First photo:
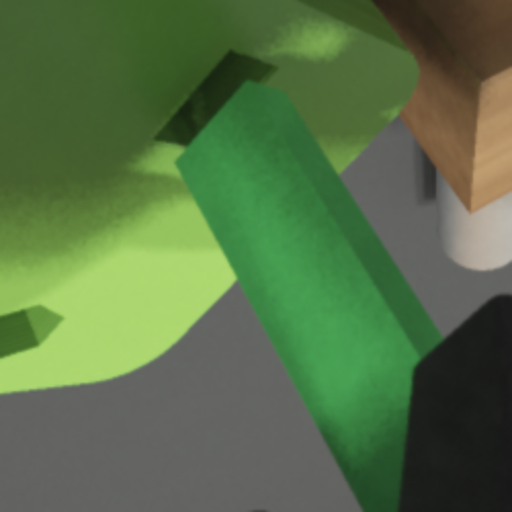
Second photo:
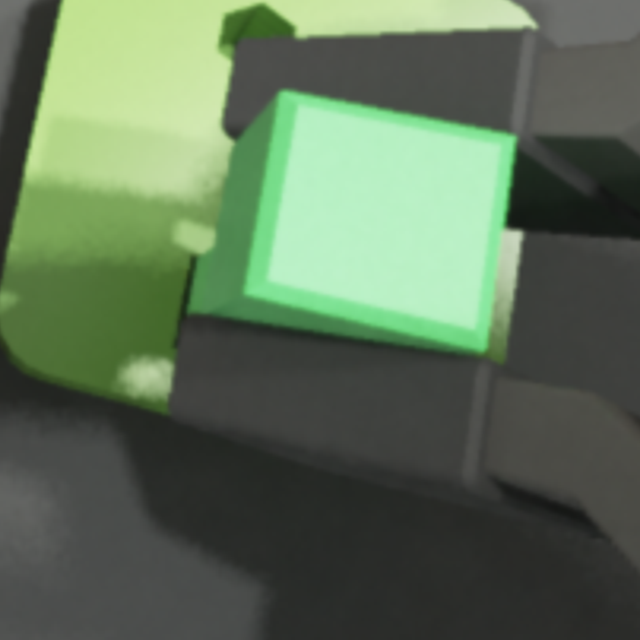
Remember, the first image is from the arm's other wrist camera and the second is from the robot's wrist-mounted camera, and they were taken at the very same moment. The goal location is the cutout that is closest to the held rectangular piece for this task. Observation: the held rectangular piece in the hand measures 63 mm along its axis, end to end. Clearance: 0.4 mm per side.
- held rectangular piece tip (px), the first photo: (229, 126)
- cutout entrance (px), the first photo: (215, 104)
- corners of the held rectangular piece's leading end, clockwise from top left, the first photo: (247, 80), (284, 91), (214, 169), (173, 162)
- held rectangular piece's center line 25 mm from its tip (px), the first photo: (379, 378)
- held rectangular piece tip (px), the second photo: (211, 305)
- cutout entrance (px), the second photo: (207, 306)
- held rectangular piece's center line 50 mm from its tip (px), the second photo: (329, 242)
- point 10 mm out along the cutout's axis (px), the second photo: (223, 297)
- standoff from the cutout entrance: 2.7 mm
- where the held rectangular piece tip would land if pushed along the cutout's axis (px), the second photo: (207, 307)
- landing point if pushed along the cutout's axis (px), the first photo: (216, 103)

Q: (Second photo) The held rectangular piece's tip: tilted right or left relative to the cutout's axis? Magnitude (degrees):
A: 0°

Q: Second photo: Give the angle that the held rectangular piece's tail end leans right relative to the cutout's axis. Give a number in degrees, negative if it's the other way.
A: 0
